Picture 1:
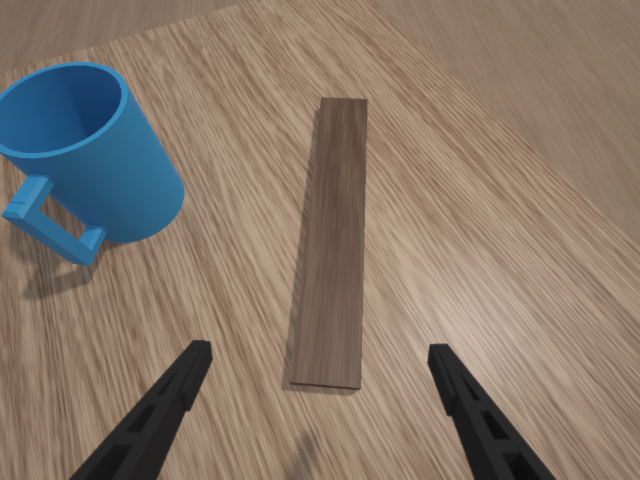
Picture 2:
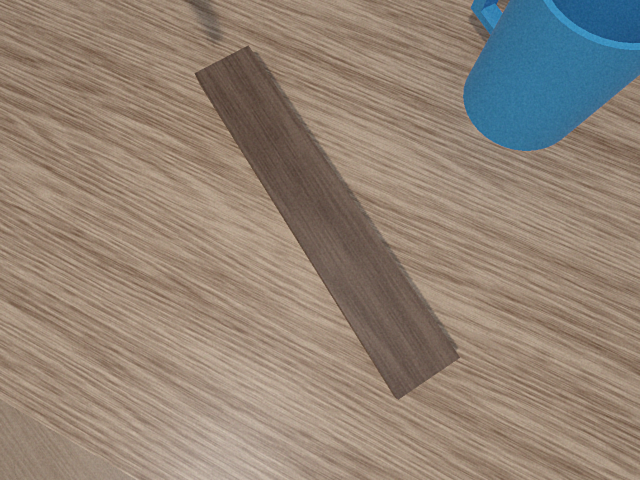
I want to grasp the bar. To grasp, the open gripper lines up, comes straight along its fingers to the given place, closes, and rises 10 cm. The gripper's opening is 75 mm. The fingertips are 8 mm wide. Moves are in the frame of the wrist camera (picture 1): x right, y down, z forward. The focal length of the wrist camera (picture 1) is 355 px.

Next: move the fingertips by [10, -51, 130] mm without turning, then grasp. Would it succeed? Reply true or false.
true

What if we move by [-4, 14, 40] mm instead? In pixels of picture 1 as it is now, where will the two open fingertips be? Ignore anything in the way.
[230, 352] and [392, 355]

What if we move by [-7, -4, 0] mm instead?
[191, 338] and [406, 341]

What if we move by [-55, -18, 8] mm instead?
[73, 293] and [273, 296]

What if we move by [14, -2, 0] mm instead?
[251, 344] and [468, 347]

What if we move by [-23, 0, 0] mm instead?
[146, 349] and [361, 352]

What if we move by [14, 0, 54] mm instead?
[272, 316] and [423, 318]

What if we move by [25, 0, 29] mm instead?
[290, 329] and [466, 331]

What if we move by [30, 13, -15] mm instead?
[296, 409] and [544, 413]
